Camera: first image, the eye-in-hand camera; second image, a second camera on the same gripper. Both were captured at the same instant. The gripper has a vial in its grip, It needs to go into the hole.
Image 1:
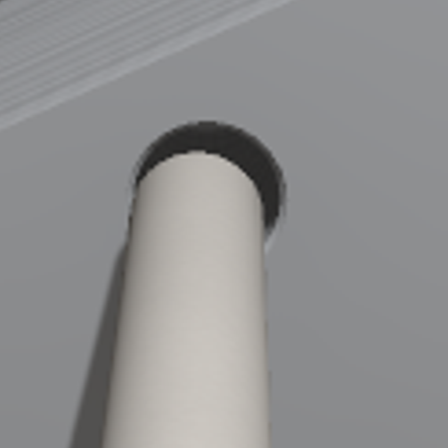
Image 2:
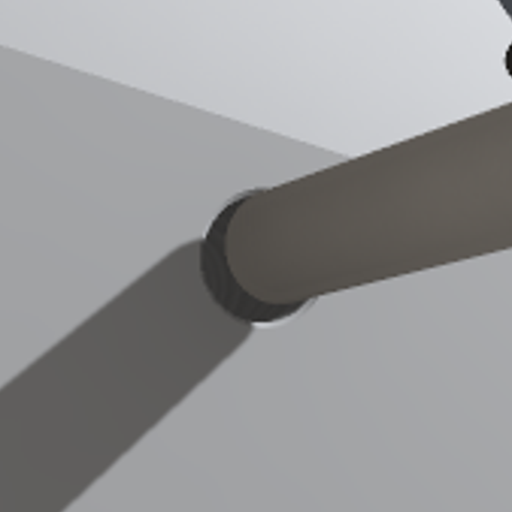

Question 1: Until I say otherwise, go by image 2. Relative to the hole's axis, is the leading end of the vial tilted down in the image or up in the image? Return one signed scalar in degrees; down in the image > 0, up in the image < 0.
0
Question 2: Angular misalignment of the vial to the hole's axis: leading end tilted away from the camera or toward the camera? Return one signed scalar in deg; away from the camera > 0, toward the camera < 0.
0
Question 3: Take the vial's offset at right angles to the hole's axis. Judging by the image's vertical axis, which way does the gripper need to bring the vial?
Down
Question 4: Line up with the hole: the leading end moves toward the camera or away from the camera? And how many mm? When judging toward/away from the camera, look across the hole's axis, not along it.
Away, 0.5 mm
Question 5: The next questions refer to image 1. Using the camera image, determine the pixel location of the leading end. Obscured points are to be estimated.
(196, 215)
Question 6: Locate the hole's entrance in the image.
(206, 203)
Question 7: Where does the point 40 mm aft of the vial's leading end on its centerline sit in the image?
(186, 432)
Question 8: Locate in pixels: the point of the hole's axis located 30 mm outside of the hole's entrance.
(205, 350)
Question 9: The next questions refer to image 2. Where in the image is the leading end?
(275, 247)
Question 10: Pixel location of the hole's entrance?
(266, 257)
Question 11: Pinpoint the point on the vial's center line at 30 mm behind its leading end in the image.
(454, 193)
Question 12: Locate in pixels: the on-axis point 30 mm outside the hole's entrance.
(442, 207)
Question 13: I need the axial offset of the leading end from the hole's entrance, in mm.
3.0 mm
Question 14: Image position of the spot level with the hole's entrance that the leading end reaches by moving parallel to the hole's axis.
(260, 251)
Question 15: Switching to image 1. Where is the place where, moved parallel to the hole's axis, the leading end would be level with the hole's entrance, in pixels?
(196, 202)
